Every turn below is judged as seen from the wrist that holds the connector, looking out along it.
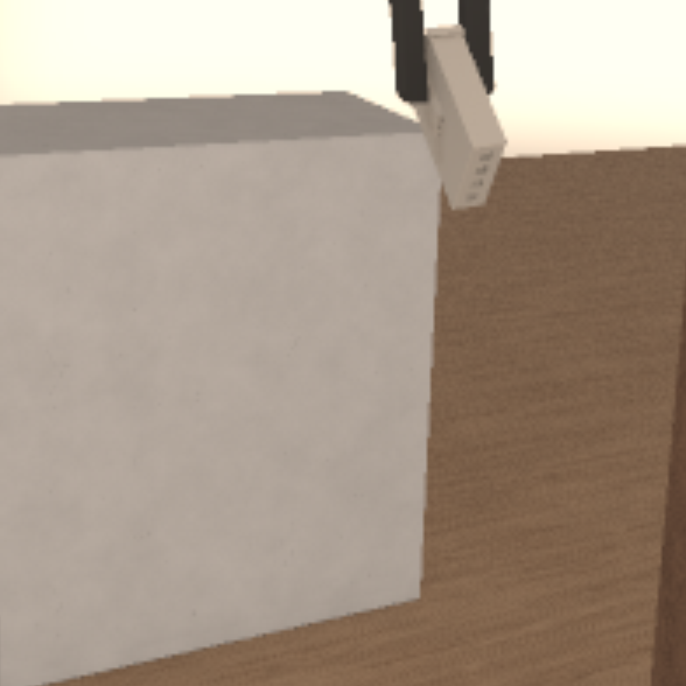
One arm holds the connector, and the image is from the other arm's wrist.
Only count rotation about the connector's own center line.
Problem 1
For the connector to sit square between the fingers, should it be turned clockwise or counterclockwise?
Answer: Counterclockwise
